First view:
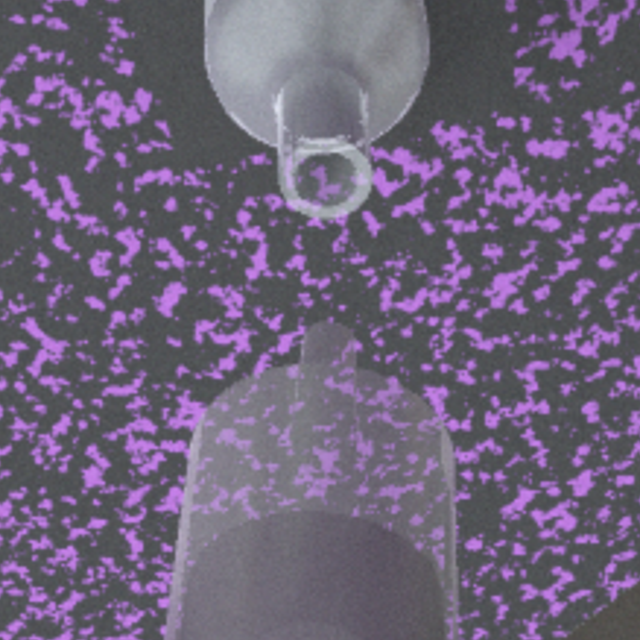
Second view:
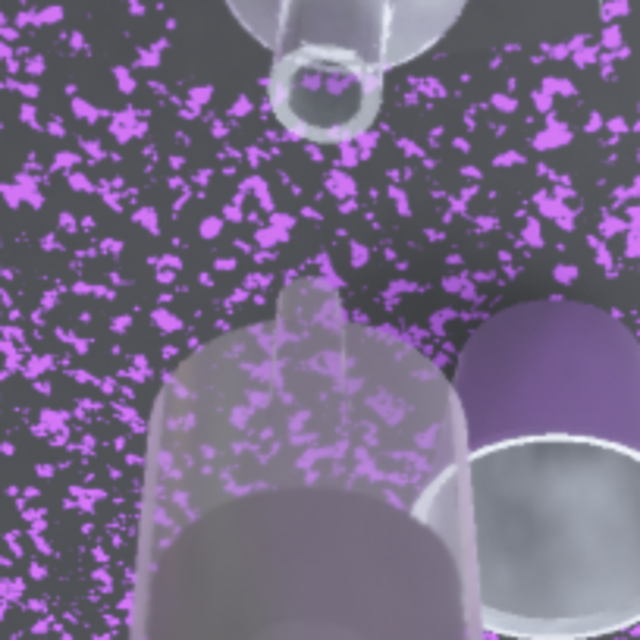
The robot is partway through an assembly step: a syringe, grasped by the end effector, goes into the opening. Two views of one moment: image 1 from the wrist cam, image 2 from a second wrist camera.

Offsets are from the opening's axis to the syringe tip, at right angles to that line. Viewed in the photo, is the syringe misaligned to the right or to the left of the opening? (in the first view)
Left

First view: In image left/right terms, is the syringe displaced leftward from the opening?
Yes

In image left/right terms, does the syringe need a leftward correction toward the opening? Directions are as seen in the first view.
No

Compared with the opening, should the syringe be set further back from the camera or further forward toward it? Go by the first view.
Further back

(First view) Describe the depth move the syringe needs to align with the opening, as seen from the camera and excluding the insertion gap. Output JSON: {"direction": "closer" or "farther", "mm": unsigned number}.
{"direction": "farther", "mm": 1}

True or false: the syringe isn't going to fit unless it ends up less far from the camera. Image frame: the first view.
False

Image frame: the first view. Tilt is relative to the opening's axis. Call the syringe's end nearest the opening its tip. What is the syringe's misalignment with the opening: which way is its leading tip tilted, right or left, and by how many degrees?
Right, 4 degrees

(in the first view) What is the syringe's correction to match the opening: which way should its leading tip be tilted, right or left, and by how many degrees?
Left, 4 degrees

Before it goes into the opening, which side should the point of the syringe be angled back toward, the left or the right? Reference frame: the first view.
It should be angled back toward the left.
